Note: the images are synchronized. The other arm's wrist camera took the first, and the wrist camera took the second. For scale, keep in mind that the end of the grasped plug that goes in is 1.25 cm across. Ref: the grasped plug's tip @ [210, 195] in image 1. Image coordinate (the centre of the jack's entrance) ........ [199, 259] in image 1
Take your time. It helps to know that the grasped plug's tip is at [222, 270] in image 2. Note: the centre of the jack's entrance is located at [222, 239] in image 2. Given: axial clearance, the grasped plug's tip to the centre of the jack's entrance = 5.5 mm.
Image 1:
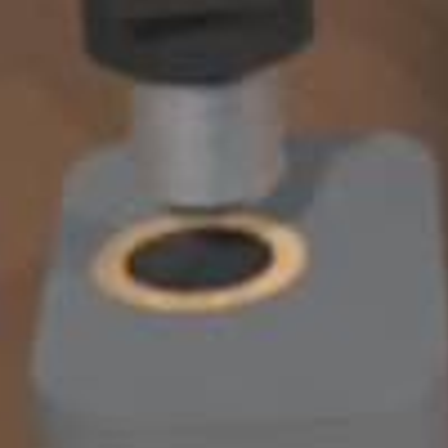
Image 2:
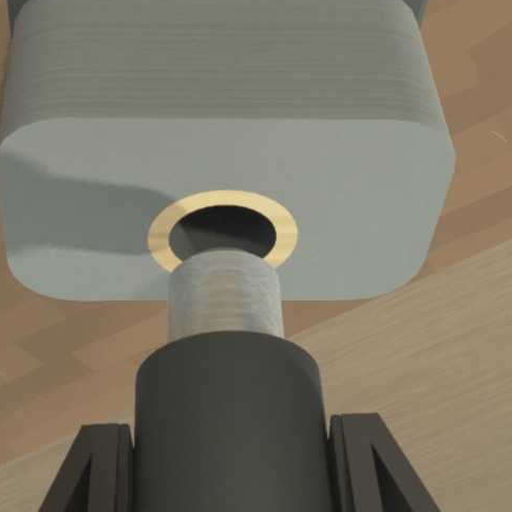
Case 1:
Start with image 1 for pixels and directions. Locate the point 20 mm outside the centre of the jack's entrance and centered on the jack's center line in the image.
[183, 33]
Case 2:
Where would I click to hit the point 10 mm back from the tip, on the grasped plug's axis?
[202, 81]
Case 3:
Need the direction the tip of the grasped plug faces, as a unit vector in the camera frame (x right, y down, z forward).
[0.07, 0.98, 0.19]
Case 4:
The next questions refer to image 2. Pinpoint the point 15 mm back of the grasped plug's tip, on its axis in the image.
[228, 390]
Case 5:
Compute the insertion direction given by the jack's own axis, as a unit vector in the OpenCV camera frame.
[-0.03, -0.70, 0.71]
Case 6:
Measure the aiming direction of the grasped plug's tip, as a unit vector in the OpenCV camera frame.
[-0.02, -0.70, 0.71]
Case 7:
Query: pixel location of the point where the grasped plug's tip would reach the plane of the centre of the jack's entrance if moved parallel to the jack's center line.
[220, 232]
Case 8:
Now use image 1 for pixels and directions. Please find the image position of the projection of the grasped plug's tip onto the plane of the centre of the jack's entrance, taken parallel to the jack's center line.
[215, 257]
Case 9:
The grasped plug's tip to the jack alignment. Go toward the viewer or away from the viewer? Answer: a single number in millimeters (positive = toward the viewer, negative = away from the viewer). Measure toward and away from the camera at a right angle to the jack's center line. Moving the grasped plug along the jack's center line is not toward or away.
0.3
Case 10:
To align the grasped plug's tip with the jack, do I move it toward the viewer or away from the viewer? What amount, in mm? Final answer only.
0.3 mm toward
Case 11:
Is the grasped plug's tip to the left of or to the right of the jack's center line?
right
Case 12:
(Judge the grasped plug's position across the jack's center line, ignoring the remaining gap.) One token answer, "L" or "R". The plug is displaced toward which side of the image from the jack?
R
